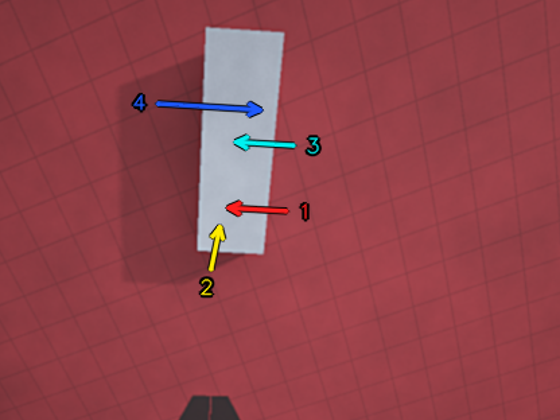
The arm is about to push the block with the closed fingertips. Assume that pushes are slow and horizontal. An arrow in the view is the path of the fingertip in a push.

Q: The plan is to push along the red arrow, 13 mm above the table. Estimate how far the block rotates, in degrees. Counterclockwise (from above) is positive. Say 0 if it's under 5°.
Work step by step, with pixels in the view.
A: The push goes from (286, 211) to (228, 207).
In the view, it goes mostly left.
The center of mass is at (235, 154).
The push's line passes below the center of mass.
Pushing left, below the center of mass, turns it clockwise.
Answer: -25
